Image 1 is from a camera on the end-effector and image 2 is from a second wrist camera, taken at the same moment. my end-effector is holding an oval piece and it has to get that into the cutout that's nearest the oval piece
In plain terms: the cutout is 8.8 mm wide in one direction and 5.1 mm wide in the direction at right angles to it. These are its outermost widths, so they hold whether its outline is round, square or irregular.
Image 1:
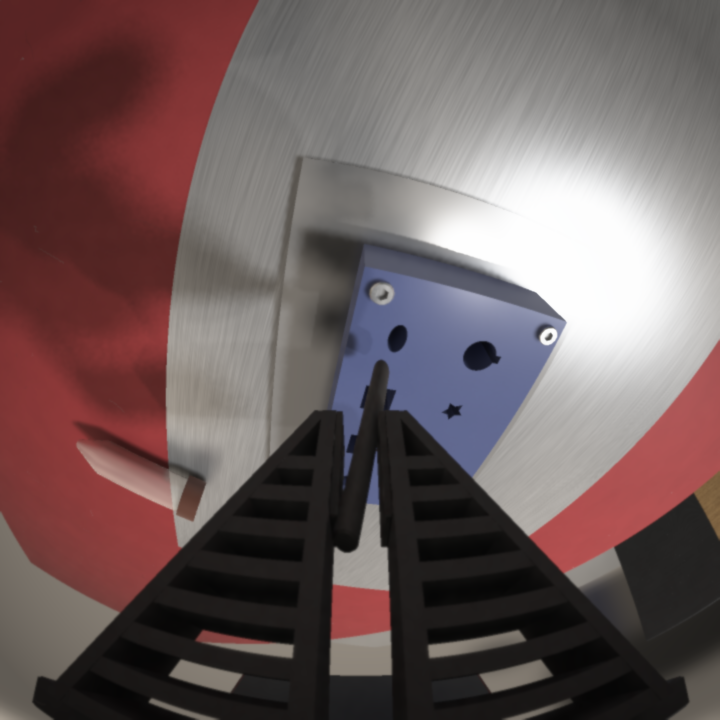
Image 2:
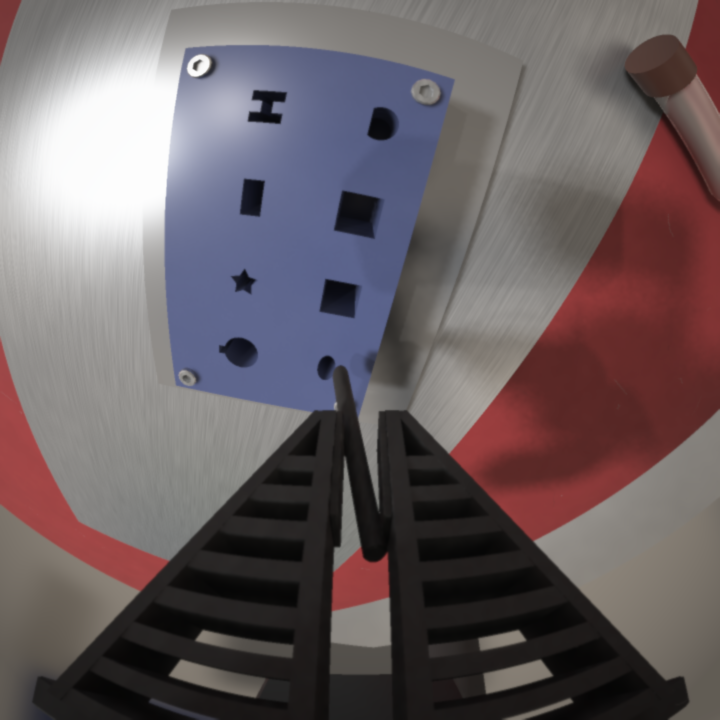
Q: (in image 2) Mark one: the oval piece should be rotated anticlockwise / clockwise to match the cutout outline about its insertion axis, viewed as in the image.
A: clockwise
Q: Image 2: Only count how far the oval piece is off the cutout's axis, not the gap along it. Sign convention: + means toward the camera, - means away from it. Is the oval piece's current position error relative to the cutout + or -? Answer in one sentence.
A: The error is +.
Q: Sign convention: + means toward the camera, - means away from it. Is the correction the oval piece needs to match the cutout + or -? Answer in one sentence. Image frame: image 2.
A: The correction is -.
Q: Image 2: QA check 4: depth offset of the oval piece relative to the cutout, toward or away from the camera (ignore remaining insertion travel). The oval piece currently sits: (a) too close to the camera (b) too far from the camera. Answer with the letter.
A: a
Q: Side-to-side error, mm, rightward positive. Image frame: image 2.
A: 4.0 mm
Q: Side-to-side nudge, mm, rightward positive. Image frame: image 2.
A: -4.0 mm
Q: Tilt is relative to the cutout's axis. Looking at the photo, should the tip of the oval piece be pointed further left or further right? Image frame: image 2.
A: It should be pointed further right.
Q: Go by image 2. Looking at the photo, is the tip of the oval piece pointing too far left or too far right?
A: It's pointing too far left.
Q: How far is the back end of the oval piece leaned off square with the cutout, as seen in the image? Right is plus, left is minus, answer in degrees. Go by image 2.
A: 9°
